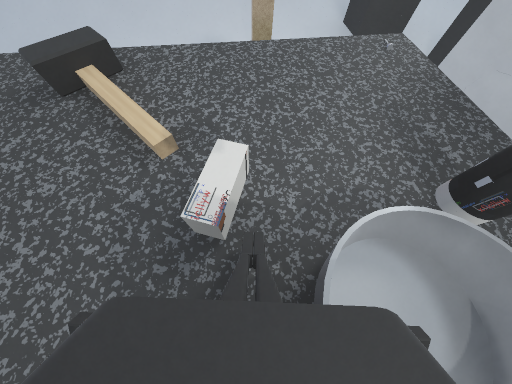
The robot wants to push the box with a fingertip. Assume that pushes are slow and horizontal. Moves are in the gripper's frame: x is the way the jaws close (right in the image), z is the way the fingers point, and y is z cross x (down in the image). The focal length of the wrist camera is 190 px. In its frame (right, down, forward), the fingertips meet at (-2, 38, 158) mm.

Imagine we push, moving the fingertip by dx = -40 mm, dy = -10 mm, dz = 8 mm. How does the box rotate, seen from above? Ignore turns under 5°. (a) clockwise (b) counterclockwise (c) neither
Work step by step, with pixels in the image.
The push goes from (253, 237) to (207, 221).
In the image, it goes mostly left.
The center of mass is at (221, 189).
The push's line passes below the center of mass.
Pushing left, below the center of mass, turns it clockwise.
Answer: a

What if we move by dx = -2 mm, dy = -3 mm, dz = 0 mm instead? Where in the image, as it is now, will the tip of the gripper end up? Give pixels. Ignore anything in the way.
(250, 234)
